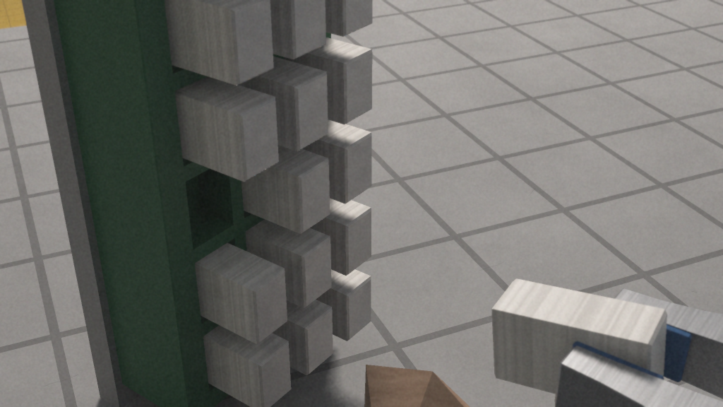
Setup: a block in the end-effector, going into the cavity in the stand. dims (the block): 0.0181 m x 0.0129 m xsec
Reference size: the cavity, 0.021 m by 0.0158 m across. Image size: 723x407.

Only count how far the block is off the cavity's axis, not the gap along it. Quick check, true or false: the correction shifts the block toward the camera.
True
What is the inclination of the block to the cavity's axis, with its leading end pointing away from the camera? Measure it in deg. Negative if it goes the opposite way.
0.0
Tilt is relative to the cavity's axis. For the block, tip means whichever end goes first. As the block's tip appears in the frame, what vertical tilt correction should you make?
Tip tilted up
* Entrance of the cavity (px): x=210, y=204
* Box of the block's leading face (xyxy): [491, 281, 514, 373]
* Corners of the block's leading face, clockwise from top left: x=512, y=281, x=514, y=344, x=494, y=373, x=491, y=309
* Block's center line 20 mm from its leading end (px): x=592, y=348
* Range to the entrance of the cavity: 24.5 cm
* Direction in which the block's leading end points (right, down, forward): [-0.85, -0.15, 0.50]
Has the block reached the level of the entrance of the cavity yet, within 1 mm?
No
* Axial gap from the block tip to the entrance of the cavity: 89.3 mm
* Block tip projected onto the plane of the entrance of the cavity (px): x=212, y=205
